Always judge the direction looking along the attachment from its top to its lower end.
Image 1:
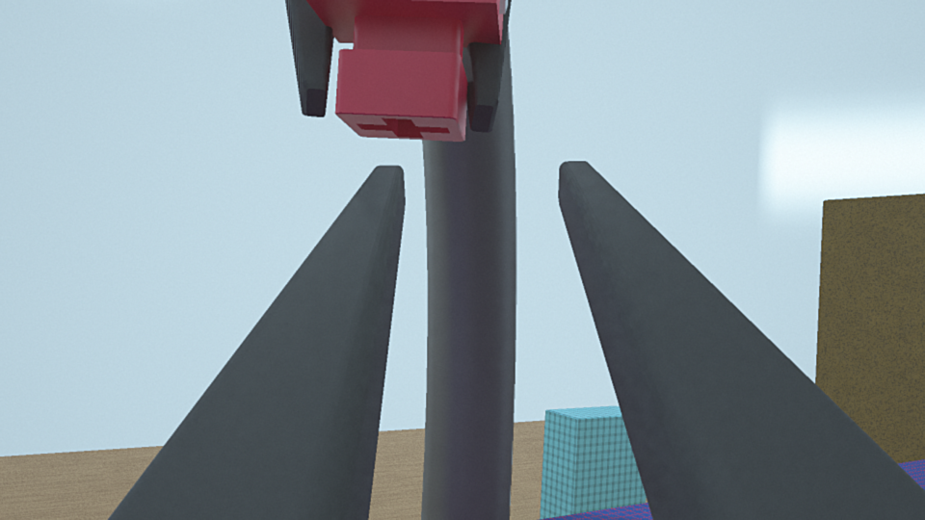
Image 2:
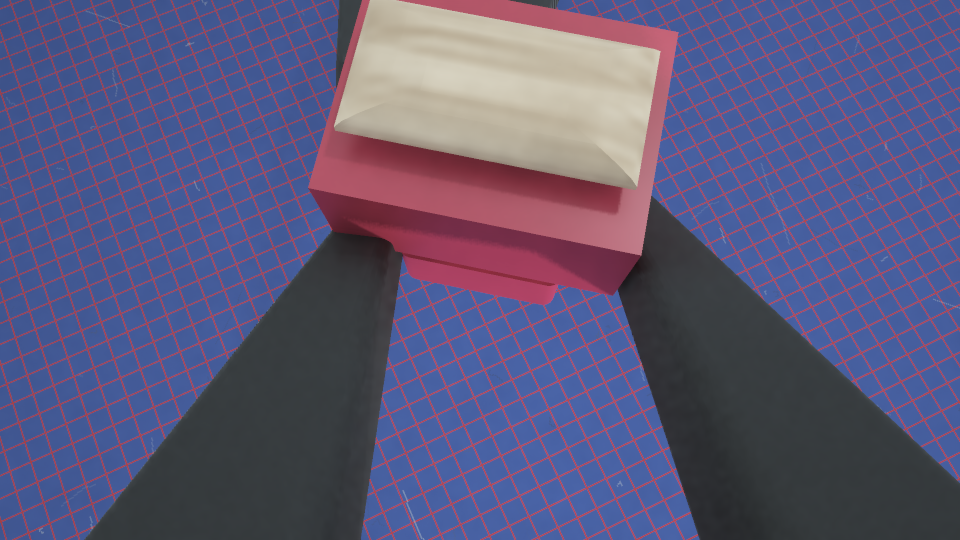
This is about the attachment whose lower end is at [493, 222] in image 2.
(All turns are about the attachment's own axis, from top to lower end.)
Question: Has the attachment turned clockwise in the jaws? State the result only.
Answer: Yes
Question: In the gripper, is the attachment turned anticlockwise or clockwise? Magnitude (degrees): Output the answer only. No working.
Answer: Clockwise, 13°
